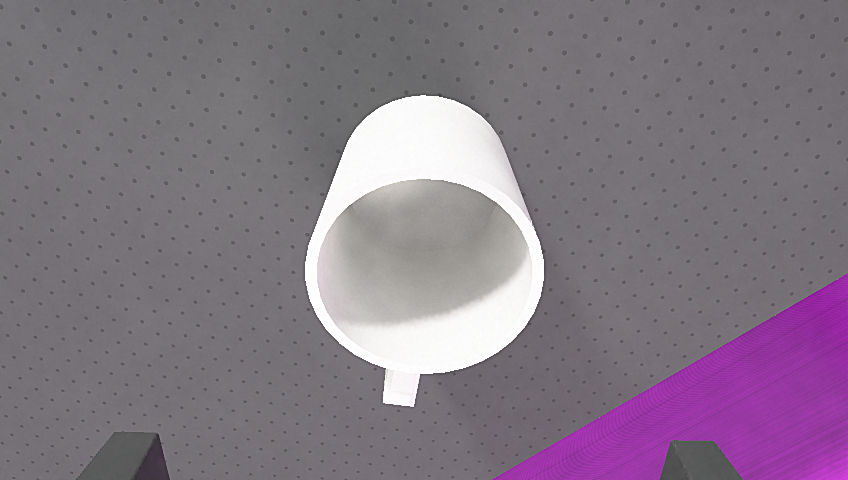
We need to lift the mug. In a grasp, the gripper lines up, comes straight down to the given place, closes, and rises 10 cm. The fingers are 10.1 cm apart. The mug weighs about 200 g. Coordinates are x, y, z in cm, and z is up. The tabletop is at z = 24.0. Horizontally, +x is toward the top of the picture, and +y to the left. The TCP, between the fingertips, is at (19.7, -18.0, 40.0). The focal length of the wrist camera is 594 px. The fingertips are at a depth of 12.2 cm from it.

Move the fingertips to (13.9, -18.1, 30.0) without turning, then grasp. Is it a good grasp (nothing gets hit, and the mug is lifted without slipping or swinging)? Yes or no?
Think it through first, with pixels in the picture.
Open fingertips: (296, 373) and (549, 377)
Their height above the table: 6.0 cm
Way in: clear.
The fingers overlap it by 1.4 cm from their tips.
Width at the pads: 1.1 cm
Once gripped, the pads press on it head-on.
Weight: about 200 g
Center of mass: (422, 228), 5.3 cm horizontally from the middle of where it's gripped
The pads can hold that.
Answer: Yes
